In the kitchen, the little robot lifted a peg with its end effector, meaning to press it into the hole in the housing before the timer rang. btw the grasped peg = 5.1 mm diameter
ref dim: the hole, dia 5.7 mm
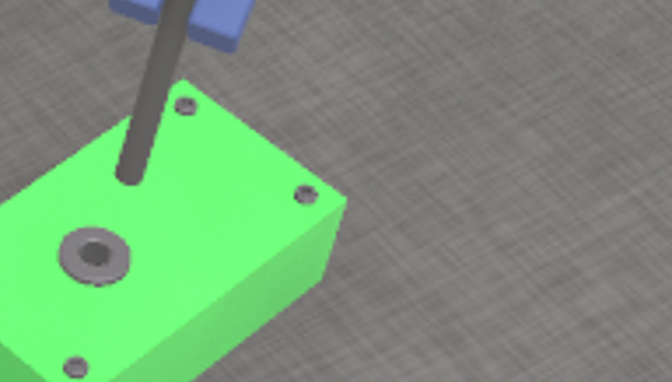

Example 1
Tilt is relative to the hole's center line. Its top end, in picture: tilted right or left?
right
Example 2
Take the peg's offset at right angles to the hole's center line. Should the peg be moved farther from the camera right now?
Yes
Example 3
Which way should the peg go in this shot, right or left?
It should go left.
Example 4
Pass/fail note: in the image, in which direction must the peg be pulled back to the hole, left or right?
Left
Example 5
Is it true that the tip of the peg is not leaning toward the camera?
No
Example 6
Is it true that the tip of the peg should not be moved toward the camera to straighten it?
Yes
